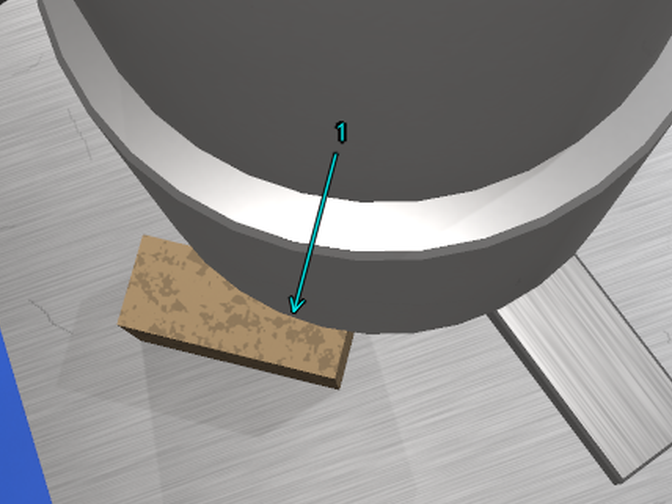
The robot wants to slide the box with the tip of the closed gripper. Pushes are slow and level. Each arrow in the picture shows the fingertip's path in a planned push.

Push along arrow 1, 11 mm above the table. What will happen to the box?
It slides, and turns clockwise by about 30° (seen from above).
